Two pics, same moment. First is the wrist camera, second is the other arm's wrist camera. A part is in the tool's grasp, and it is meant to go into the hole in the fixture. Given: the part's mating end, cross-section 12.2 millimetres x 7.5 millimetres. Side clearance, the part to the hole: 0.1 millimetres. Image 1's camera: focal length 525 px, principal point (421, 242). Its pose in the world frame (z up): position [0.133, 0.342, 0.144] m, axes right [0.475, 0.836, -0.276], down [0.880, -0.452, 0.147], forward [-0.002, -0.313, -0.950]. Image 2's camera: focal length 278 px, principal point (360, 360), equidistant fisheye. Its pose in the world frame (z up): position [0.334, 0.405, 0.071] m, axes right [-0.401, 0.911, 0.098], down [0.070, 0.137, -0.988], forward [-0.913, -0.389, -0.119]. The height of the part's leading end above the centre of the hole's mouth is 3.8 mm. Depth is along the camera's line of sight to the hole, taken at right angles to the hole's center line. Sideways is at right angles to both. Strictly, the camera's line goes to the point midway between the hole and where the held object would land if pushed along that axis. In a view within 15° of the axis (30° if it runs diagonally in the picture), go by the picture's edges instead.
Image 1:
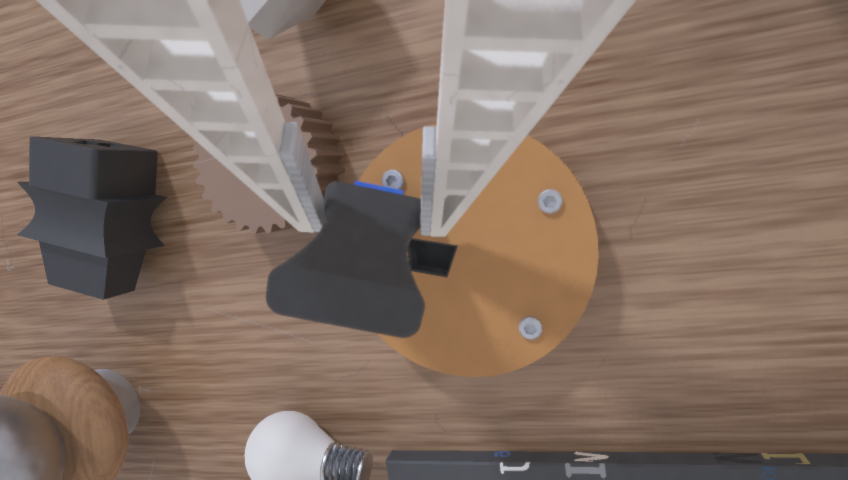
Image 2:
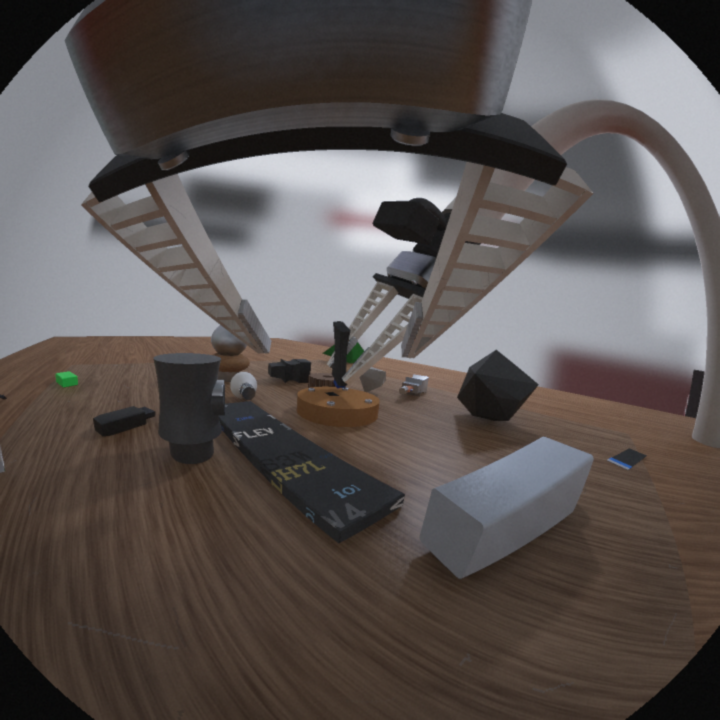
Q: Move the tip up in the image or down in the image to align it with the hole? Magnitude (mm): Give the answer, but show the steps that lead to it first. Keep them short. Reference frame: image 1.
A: Tip at (377, 198), hole at (430, 257)
Gap along the axis ≈ 3.8 mm
Pushed straight in, it lands at (382, 197)
Its miss has a component of 73.3 px up in the image
Scale that way ≈ 3.82 px/mm
Offset = 73.3 / 3.82 = 19.2 mm
Answer: down, 19.2 mm
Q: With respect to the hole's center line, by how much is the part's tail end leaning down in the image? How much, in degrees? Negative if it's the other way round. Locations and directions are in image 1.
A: 18
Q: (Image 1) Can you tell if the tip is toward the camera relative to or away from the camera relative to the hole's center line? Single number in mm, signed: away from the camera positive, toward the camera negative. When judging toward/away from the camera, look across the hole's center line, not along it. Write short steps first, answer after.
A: Image 1: tip at (377, 198), hole at (430, 257)
Image 2: tip at (339, 385), hole at (331, 393)
Let g be the gap along the axis, d the offset away from image 1's camera, and s the offset downward in image 1
s ≈ -19.2 mm
In image 1 it looks 2.8 mm out along the axis: 0.31 g + 0.93 d + 0.21 s = 2.8
In image 2 it looks 8.4 mm out along the axis: 0.97 g + 0.14 d - 0.2 s = 8.4
Solving: g = 3.8 mm, d = 6.1 mm
Answer: 6.1
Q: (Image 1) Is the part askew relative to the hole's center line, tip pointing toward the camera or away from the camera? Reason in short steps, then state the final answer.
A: Tip at (377, 198)
50 mm back along its center line: (350, 286)
If it were straight, that would be at (269, 219)
The difference has a component of 40.7 px toward the camera
At about 5.32 px/mm, that's 40.7 / 5.32 = 7.7 mm
Its tail end leans asin(7.7 / 50) = 9° that way, so its tip points away from the camera
Answer: away
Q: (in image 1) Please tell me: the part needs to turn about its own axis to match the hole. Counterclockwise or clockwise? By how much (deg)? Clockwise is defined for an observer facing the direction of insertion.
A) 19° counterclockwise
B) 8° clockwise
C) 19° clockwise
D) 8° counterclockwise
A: D
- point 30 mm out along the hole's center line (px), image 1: (392, 283)
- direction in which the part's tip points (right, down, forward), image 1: [0.01, -0.37, 0.93]
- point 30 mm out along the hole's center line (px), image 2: (334, 358)
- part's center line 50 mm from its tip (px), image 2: (341, 332)
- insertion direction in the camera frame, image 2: [-0.10, 0.99, 0.12]
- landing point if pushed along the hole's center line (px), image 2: (338, 389)
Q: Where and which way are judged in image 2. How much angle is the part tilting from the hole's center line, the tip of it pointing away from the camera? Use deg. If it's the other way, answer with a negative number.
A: 20
